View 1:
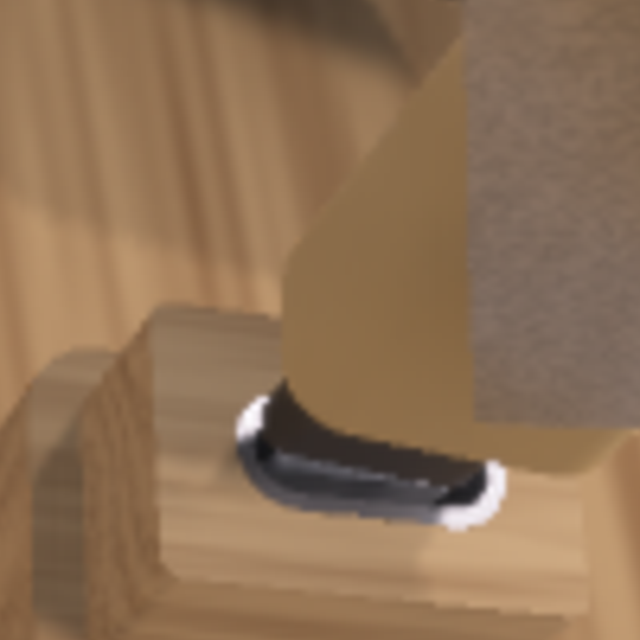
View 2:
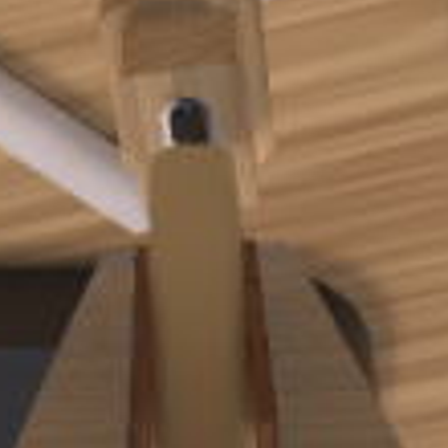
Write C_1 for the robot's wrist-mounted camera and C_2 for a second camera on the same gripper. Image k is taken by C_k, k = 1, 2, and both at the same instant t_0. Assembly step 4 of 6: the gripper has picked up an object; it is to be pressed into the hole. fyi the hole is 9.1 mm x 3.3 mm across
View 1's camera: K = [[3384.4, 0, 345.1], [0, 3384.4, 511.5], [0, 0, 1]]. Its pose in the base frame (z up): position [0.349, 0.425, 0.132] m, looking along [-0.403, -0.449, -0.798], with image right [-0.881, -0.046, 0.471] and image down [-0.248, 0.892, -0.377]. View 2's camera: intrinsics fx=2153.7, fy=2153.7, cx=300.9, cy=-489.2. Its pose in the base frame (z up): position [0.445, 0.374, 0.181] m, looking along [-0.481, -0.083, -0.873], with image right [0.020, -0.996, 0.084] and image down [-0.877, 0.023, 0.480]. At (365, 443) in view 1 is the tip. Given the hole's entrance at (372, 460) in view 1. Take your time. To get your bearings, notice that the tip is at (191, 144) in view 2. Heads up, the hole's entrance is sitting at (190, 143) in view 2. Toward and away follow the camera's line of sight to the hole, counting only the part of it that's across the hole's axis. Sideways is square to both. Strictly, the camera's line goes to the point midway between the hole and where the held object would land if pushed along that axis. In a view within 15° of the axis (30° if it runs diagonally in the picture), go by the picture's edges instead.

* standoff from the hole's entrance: 1 mm
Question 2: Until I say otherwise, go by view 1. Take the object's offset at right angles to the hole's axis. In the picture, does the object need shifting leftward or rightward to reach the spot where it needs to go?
It needs shifting rightward.
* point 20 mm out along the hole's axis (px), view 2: (197, 302)
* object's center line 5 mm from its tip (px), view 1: (421, 383)
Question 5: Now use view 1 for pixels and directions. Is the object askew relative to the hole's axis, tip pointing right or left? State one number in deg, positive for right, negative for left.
0
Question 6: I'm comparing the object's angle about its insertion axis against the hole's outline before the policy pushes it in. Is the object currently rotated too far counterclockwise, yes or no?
No.
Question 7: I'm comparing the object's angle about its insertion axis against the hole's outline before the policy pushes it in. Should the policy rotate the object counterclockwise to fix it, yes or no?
Yes.
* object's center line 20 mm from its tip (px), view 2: (197, 305)
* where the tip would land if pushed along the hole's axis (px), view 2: (191, 136)
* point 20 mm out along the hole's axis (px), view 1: (622, 198)
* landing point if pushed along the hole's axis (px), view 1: (354, 455)
